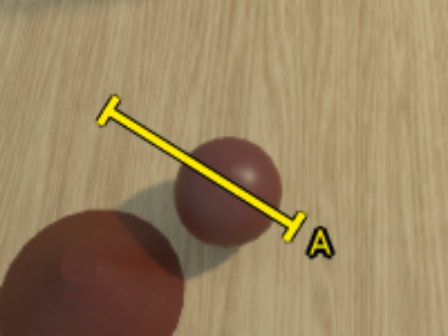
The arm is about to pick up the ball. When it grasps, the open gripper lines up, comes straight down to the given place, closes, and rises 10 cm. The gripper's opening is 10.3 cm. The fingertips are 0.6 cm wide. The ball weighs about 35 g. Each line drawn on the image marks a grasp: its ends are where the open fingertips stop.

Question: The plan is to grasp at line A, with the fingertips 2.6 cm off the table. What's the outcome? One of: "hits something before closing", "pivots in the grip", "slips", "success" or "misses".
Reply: success
